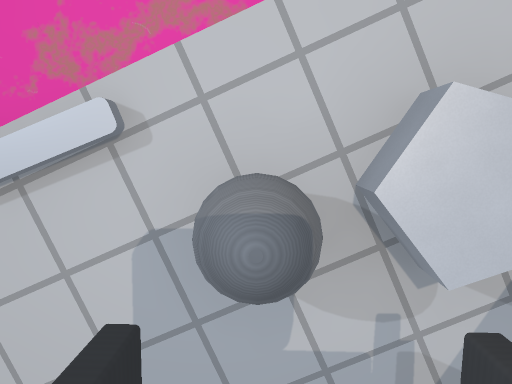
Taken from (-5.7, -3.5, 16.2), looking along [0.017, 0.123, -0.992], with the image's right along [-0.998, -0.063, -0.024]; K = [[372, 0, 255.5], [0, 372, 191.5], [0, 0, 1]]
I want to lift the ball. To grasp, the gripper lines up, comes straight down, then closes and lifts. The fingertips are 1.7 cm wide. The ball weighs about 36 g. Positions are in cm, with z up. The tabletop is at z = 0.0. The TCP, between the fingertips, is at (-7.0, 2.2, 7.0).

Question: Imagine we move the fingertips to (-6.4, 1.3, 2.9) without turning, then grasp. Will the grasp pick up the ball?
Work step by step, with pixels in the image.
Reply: Open fingertips: (162, 275) and (389, 280)
Their height above the table: 2.9 cm
Way in: clear.
The fingers overlap it by 1.9 cm from their tips.
Width at the pads: 4.5 cm
Once gripped, the pads press on it about 20° from head-on.
Weight: about 36 g
Center of mass: (257, 237), 1.4 cm horizontally from the middle of where it's gripped
The pads can hold that.
Answer: Yes.

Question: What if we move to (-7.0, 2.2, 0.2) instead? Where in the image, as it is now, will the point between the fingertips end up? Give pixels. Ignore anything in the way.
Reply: (285, 276)

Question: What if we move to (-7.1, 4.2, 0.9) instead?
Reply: (285, 326)
